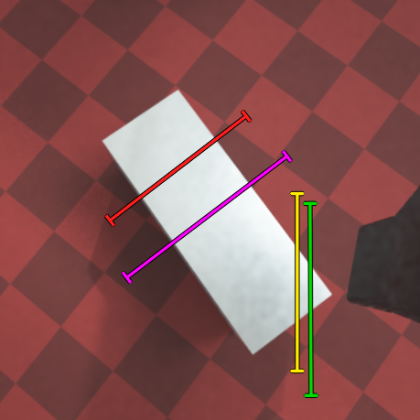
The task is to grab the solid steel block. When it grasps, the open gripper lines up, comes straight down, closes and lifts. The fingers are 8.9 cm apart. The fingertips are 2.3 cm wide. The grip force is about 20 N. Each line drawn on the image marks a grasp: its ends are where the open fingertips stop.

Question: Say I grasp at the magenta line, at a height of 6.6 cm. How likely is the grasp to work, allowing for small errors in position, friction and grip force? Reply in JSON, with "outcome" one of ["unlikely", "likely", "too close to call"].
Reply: {"outcome": "unlikely"}
